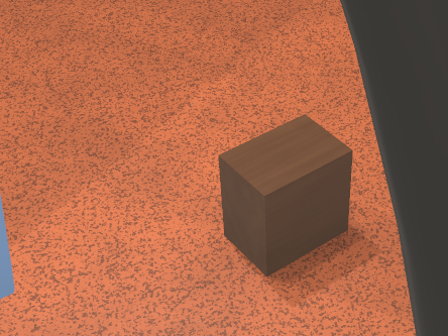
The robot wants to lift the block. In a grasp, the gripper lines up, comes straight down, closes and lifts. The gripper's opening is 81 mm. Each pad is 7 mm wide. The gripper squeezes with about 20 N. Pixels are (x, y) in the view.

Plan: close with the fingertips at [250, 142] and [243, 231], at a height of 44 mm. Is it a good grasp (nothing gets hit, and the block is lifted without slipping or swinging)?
No.
